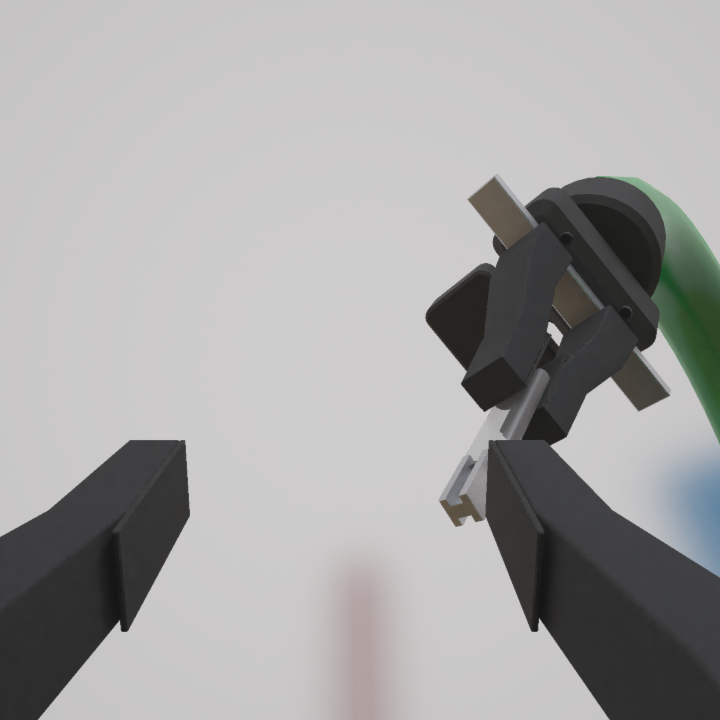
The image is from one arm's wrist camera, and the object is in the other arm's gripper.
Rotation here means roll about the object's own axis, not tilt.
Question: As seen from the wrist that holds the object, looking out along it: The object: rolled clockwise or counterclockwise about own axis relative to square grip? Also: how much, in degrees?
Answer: 10 deg counterclockwise
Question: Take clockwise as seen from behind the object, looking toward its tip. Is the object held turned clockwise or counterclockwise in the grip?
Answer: counterclockwise
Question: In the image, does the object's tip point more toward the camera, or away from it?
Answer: toward
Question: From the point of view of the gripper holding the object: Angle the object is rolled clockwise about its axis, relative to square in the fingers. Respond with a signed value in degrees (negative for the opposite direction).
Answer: -10
